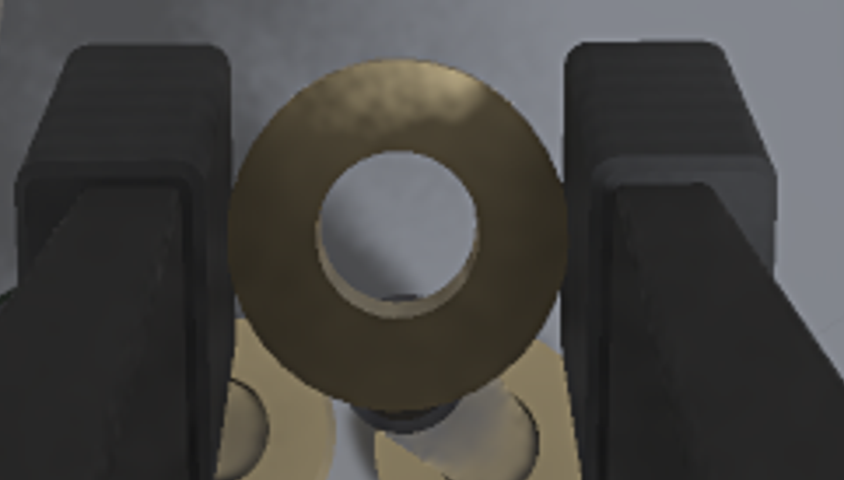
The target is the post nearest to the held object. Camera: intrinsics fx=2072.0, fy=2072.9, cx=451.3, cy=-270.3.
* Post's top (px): (402, 361)
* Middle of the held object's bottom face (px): (397, 222)
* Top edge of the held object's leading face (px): (399, 57)
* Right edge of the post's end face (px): (458, 361)
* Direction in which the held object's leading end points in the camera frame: [-0.03, 0.11, 0.99]

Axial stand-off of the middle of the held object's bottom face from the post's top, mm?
Can't tell exactly from nearly end-on: probably 5 to 17 mm. A look from the side would settle it.
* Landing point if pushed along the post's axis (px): (416, 248)

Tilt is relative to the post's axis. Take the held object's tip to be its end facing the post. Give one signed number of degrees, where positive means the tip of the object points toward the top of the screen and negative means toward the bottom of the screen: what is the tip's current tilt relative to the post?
17

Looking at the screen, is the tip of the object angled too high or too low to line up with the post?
Too high

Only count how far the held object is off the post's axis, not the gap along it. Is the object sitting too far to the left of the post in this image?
No

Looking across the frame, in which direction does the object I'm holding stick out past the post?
To the right.

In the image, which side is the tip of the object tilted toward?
Left

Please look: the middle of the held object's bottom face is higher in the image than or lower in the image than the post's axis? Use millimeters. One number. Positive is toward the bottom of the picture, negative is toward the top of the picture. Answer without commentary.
-6

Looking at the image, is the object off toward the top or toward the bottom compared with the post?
It's off toward the top of the image.
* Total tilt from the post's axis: 19 degrees
